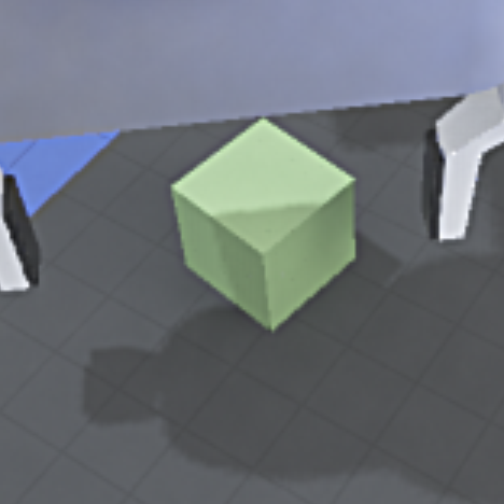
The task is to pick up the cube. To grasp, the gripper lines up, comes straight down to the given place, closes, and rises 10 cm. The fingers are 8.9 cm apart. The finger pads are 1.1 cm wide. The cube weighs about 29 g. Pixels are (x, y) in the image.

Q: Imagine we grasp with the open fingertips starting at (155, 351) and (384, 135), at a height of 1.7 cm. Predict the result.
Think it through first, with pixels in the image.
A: Way in: clear.
The fingers overlap it by 1.5 cm from their tips.
Width at the pads: 3.1 cm
Once gripped, the pads press on it head-on.
Weight: about 29 g
Center of mass: (267, 223), 0.6 cm horizontally from the middle of where it's gripped
The pads can hold that.
Answer: It's held firmly, and lifts cleanly.
